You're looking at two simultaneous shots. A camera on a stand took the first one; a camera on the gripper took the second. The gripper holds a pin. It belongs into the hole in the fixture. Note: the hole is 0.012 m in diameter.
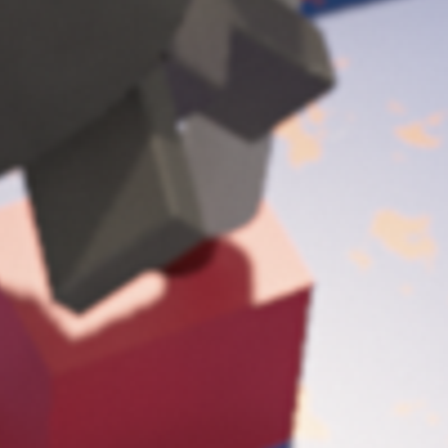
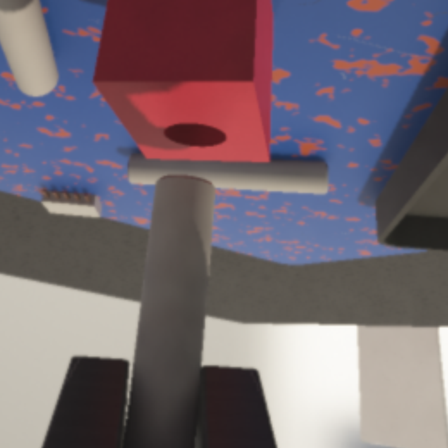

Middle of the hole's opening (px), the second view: (195, 135)
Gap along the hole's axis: 7.6 mm
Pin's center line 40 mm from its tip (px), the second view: (161, 423)
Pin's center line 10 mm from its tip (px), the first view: (224, 152)

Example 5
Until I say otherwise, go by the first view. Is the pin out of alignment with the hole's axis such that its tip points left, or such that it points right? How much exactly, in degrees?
Left, 2°

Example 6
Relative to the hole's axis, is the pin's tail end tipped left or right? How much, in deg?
Right, 2°
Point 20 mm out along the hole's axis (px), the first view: (179, 141)
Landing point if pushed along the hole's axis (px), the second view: (189, 144)
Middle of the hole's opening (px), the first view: (170, 239)
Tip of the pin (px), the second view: (186, 182)
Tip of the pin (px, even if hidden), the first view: (216, 202)
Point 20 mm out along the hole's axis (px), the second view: (185, 242)

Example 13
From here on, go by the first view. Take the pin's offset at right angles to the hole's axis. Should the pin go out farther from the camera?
No

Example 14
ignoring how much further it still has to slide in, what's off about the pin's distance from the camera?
it's too far
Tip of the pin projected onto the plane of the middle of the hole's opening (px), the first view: (212, 238)

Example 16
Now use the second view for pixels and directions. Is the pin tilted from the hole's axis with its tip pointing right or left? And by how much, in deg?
0°

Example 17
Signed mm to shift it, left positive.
-0.9 mm
